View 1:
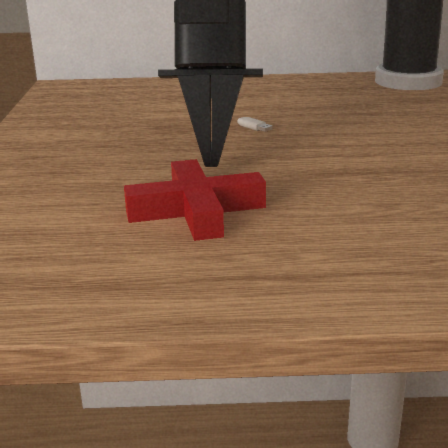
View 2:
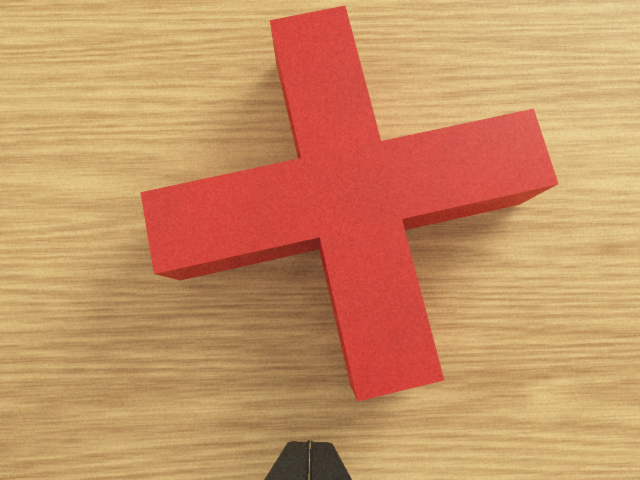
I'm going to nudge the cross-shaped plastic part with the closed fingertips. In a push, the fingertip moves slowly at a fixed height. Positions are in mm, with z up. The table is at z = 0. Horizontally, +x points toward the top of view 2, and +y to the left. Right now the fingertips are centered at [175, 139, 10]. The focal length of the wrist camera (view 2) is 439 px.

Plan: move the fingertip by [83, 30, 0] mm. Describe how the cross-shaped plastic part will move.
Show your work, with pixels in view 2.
The push goes from [309, 448] to [215, 168].
In view 2, it goes mostly up.
The center of mass is at [347, 198].
The push's line passes left of the center of mass.
Pushing up, left of the center of mass, turns it clockwise.
Answer: It slides, and turns clockwise by about 30° (seen from above).
